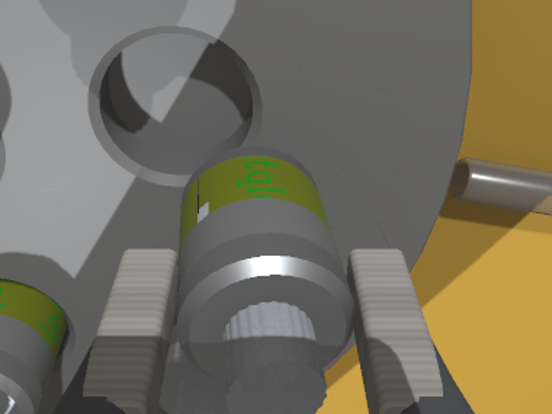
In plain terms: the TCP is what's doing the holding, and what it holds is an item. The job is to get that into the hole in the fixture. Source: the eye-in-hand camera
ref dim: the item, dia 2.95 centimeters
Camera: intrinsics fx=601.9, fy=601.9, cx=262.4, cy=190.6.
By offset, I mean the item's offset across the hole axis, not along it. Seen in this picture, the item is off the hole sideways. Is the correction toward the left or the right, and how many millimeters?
Toward the left, 17.3 mm

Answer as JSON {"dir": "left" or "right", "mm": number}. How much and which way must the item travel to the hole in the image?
{"dir": "left", "mm": 17.3}

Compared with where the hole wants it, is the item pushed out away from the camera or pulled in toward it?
Pushed out

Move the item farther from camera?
No

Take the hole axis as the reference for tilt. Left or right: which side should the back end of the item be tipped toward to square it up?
Left
